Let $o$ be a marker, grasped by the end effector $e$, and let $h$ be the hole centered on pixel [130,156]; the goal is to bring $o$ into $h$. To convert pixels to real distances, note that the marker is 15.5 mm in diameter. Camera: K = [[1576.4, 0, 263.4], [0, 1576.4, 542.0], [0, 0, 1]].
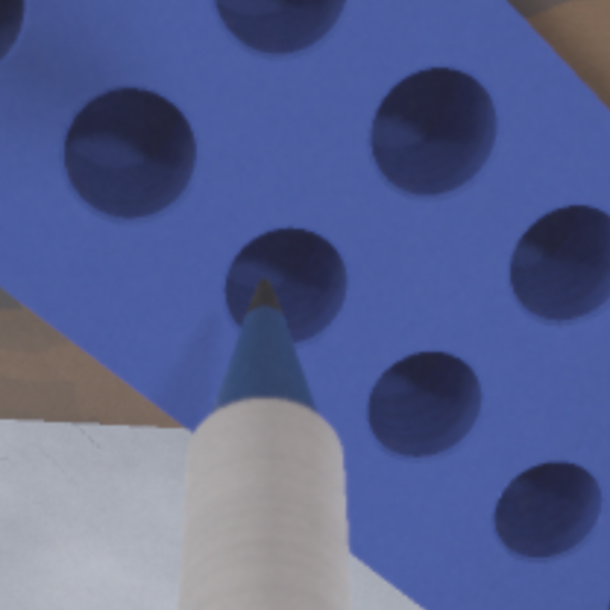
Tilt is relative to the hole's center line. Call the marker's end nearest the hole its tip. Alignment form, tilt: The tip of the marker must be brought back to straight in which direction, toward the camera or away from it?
The tip must be brought back 7.9° away from the camera.
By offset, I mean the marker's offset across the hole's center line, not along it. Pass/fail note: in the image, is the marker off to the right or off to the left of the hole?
Off to the right
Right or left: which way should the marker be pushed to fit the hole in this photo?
It should be pushed to the left.
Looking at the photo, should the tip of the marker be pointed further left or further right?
It should be pointed further left.
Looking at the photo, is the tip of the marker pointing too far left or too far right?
It's pointing too far right.
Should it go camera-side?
Yes.
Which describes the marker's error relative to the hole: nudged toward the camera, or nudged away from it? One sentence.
It's nudged away from the camera.
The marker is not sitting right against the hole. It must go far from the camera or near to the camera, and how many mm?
Near to the camera, by 12.4 mm.
